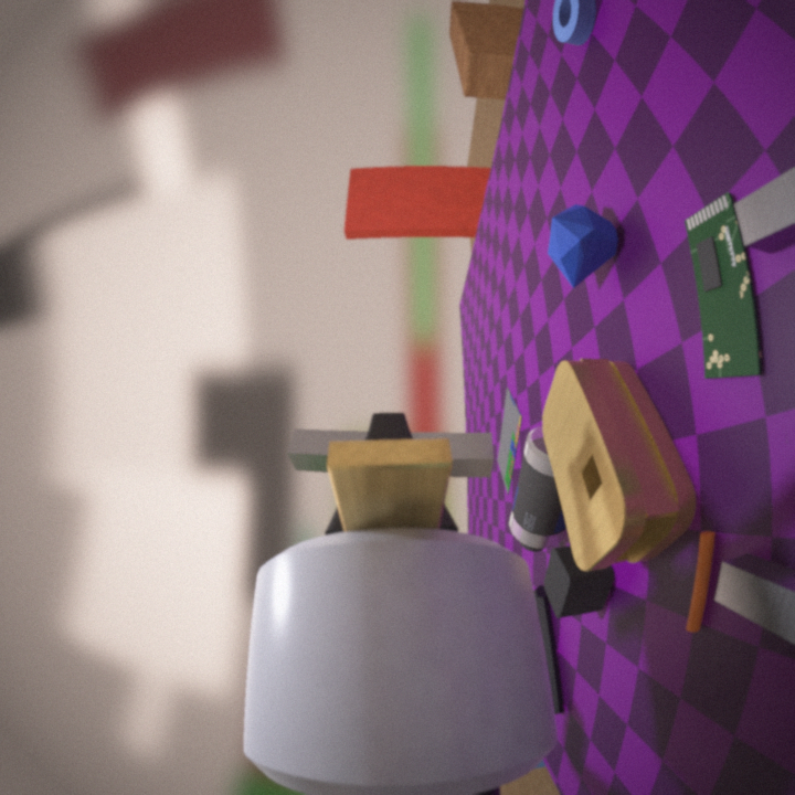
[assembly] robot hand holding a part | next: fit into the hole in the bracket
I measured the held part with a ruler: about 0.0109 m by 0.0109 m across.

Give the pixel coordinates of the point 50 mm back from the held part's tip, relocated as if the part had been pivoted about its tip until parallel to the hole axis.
(344,457)
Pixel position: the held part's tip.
(491,455)
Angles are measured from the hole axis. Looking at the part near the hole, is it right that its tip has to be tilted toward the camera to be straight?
No
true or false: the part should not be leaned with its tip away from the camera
false
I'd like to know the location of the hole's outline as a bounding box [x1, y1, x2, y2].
[580, 453, 601, 501]
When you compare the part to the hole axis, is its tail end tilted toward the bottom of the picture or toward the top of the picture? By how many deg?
up, 2°
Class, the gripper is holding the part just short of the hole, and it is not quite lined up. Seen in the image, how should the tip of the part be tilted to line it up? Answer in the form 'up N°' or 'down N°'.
up 2°
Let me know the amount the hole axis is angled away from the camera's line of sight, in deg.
64°
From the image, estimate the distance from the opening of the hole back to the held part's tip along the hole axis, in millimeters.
34 mm
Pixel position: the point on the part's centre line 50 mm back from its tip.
(347,452)
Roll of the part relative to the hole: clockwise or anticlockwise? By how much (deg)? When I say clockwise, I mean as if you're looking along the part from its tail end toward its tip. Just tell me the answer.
0°
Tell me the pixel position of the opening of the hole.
(590,477)
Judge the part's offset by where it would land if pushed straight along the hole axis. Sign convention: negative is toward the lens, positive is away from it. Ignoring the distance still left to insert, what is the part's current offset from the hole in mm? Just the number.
7
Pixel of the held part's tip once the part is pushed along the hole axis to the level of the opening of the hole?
(580,451)
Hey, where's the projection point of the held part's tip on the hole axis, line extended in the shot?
(496,483)
